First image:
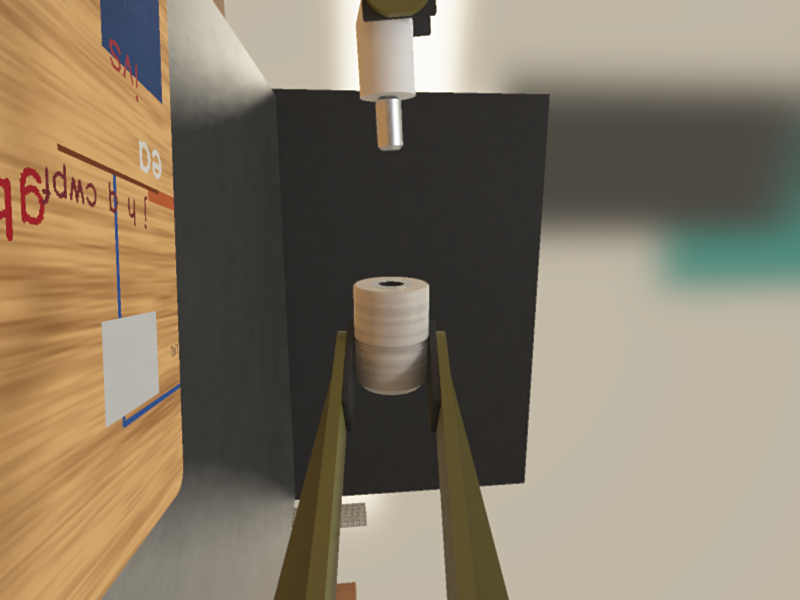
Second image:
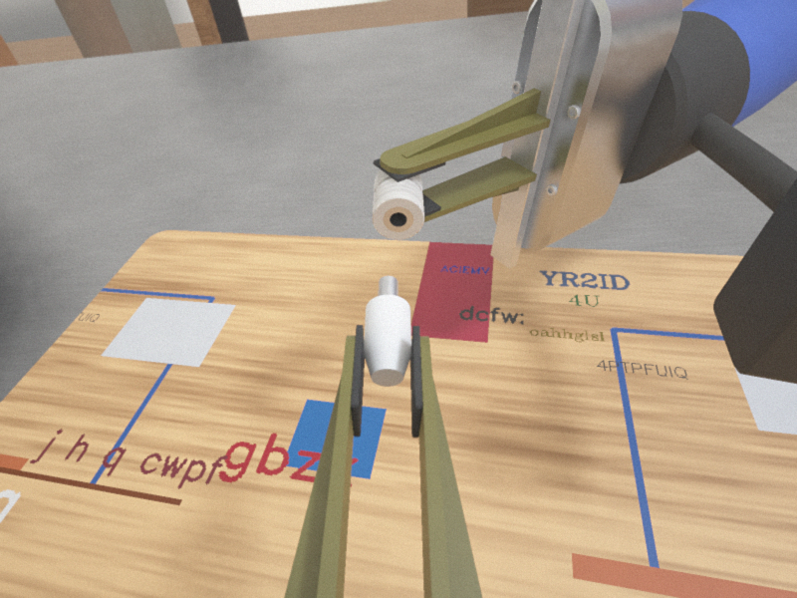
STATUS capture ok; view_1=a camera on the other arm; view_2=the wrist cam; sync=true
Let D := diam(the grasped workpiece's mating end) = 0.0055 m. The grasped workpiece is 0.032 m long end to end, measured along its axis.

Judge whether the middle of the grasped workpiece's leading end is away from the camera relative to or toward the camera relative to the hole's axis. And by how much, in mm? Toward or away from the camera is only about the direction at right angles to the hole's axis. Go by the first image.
Away, 3.0 mm

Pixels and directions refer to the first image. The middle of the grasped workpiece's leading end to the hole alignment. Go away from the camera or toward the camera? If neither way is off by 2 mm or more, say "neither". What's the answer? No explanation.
Toward

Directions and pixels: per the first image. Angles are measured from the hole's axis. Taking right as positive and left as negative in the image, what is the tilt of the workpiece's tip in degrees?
3°
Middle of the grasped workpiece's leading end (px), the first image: x=390, y=150
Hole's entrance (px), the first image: x=391, y=283
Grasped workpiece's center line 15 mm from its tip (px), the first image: x=386, y=77
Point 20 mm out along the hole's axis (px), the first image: x=391, y=194
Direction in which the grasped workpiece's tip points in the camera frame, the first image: [0.05, 0.97, 0.22]
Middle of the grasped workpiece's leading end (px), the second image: x=388, y=280
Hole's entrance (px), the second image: x=398, y=219
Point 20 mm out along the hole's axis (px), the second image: x=398, y=258
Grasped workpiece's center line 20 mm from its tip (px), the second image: x=387, y=336
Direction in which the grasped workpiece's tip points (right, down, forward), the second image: [0.00, -0.72, 0.69]
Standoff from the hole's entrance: 29.5 mm
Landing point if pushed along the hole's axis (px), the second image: x=389, y=219
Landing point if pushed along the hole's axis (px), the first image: x=390, y=281
